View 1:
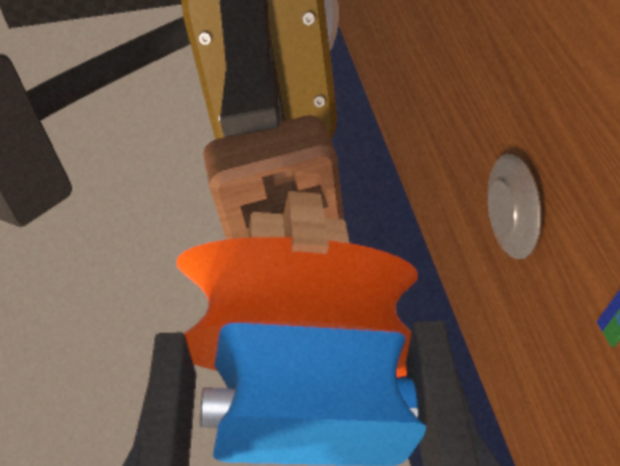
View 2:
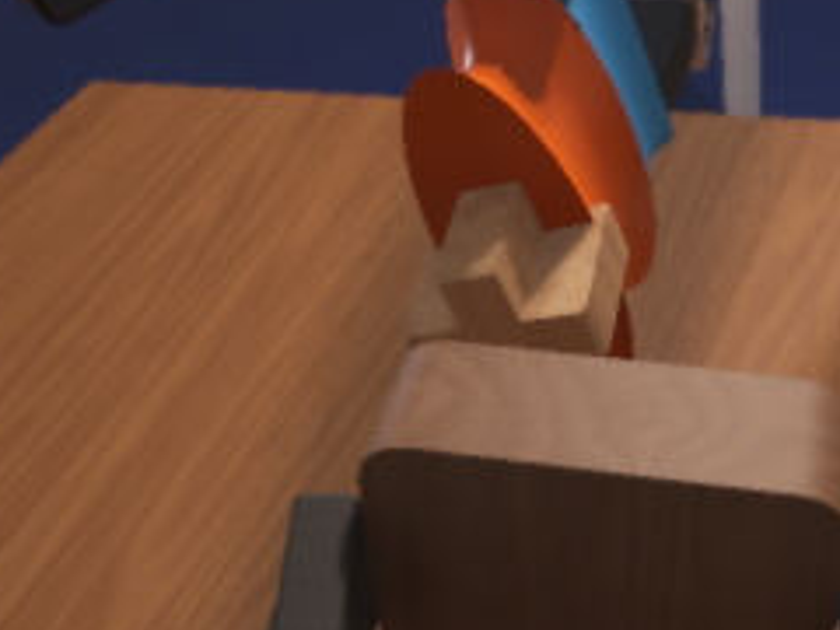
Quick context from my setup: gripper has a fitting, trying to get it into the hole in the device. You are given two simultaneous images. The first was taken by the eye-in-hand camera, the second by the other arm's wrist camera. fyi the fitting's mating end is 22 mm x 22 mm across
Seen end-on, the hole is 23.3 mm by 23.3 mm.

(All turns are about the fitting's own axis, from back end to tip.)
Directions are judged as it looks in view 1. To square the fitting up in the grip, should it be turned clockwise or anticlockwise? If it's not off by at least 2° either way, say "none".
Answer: anticlockwise
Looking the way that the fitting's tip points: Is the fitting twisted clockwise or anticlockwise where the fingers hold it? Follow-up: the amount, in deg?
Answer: 12° clockwise
